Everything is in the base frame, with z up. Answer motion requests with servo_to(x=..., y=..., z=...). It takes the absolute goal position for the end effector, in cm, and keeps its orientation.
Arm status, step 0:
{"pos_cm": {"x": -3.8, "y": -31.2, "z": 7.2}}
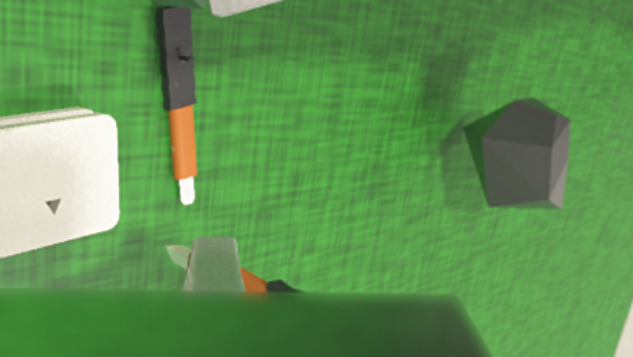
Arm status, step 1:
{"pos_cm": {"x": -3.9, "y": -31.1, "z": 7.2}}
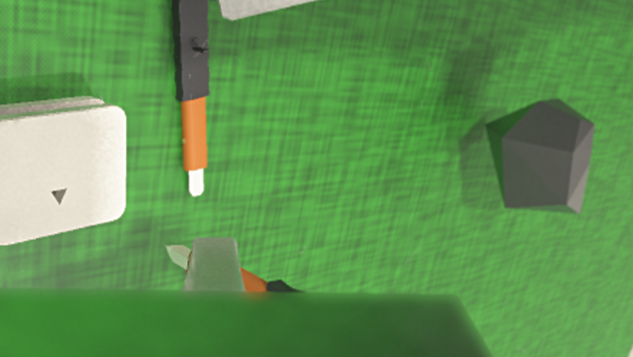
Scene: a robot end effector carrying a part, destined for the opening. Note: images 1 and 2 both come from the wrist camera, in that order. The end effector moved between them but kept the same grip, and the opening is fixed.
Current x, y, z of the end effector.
{"x": -3.9, "y": -31.1, "z": 7.2}
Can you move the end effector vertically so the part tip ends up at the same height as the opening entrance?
servo_to(x=-3.9, y=-31.1, z=2.8)
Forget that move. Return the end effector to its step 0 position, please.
servo_to(x=-3.8, y=-31.2, z=7.2)
